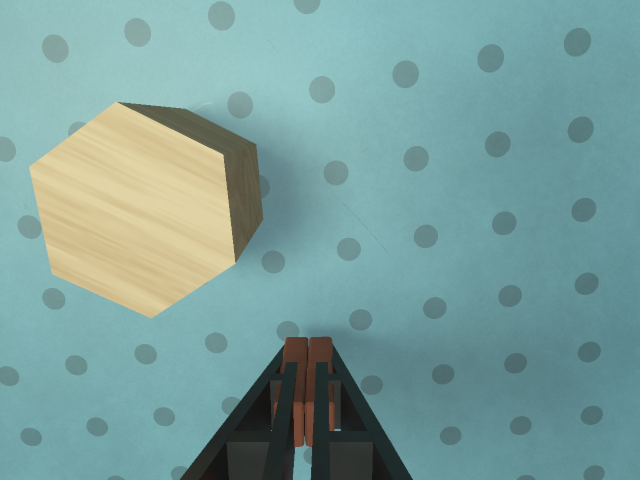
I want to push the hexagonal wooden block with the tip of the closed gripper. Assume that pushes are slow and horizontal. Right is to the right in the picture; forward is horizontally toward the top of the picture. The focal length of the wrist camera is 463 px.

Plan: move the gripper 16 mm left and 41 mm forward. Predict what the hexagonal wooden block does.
It slides, and turns counterclockwise by about 10° (seen from above).

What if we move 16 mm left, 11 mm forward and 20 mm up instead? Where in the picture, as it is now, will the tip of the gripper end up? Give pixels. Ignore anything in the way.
(236, 351)
